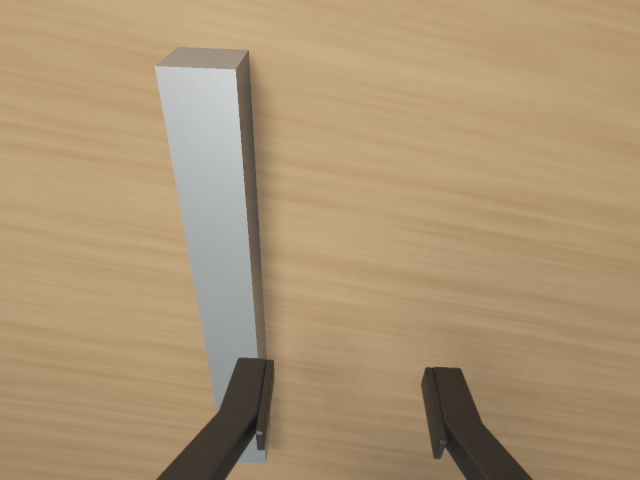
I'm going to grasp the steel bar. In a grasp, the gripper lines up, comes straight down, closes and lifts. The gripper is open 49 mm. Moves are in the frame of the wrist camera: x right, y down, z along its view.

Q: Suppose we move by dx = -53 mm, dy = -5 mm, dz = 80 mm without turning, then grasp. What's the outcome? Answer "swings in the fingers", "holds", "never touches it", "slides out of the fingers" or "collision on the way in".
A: holds
